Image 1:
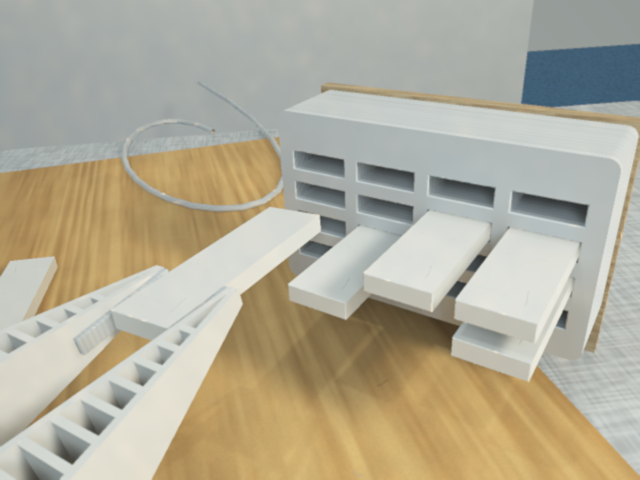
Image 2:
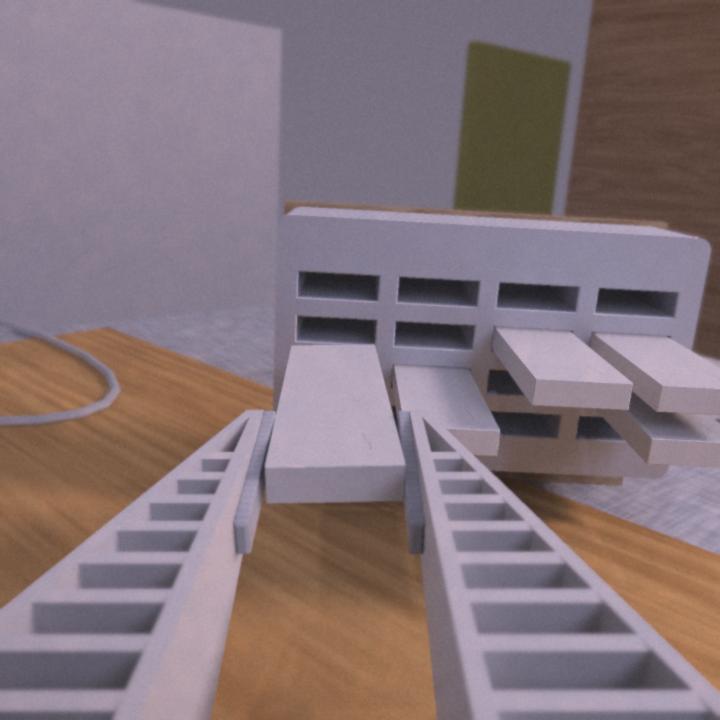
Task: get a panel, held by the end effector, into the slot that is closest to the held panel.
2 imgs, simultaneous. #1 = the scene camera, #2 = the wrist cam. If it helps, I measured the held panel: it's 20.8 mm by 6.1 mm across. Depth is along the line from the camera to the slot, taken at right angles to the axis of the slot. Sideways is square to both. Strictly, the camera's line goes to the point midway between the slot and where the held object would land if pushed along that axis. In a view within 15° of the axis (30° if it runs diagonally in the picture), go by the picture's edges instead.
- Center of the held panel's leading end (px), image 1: [295, 218]
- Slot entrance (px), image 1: [319, 195]
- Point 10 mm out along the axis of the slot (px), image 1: [304, 205]
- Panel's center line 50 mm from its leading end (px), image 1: [202, 284]
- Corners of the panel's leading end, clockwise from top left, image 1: [270, 206], [319, 214], [321, 230], [272, 222]
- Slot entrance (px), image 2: [336, 330]
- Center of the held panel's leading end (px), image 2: [333, 356]
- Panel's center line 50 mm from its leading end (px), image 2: [334, 426]
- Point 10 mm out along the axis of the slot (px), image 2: [335, 340]
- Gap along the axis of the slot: 16.2 mm
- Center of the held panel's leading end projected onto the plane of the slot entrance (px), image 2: [335, 340]
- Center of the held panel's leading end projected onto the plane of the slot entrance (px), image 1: [319, 201]

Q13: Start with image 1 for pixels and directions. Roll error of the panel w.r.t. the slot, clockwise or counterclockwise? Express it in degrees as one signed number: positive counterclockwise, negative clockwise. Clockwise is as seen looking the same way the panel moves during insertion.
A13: 3

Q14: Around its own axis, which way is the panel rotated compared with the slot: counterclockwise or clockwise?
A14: Counterclockwise

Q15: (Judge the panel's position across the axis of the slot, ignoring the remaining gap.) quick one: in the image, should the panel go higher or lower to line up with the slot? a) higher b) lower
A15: a

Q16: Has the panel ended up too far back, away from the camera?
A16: Yes

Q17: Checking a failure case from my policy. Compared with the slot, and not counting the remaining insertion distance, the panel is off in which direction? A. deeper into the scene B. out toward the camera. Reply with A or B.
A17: A

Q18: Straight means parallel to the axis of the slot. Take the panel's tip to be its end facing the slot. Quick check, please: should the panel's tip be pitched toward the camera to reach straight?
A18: Yes

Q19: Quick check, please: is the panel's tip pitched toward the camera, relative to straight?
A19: No
